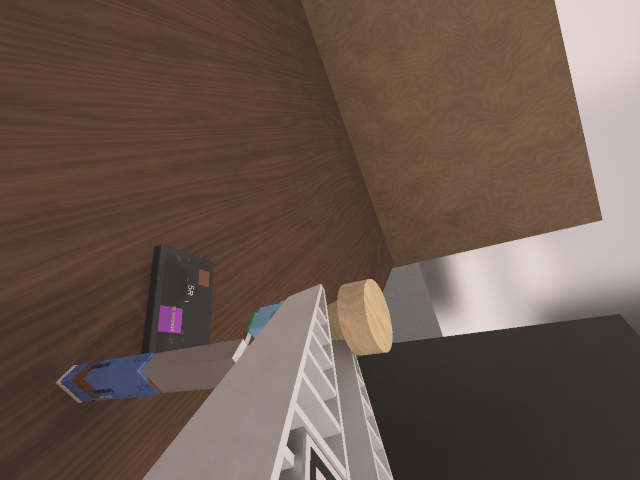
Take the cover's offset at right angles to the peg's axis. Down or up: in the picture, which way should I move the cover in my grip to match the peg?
down
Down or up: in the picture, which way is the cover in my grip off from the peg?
up
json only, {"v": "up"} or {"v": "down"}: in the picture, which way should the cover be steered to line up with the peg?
{"v": "down"}
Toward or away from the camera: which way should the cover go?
Toward the camera
